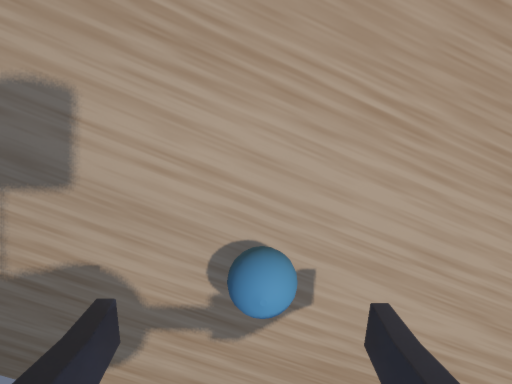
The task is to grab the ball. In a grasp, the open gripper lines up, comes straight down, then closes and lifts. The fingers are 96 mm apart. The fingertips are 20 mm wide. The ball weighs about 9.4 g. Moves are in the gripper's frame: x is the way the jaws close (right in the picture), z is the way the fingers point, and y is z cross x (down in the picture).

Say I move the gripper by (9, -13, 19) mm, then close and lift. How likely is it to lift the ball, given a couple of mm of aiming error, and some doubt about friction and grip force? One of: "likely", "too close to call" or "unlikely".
likely

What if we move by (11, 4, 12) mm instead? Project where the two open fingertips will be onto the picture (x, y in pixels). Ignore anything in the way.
(156, 309) and (382, 313)

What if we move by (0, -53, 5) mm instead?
(109, 184) and (381, 191)

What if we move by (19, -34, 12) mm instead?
(171, 228) and (414, 233)
